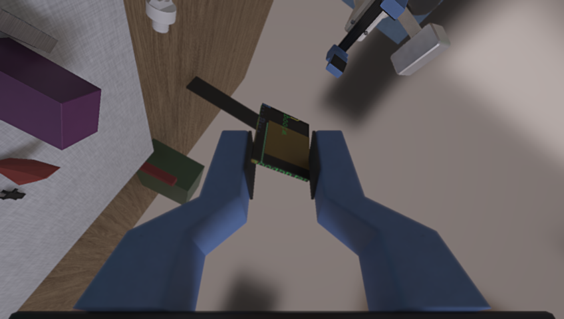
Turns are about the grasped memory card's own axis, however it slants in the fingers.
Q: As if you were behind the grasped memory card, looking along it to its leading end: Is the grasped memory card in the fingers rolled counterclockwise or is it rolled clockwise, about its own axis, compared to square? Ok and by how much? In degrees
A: clockwise, 28°

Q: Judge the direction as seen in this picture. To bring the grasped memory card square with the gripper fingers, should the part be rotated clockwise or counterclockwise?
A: counterclockwise

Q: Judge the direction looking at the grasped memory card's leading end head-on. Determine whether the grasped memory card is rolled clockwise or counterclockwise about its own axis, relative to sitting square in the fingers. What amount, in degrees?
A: counterclockwise, 28°

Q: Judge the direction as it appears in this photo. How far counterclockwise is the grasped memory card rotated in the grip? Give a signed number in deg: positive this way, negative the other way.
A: -28
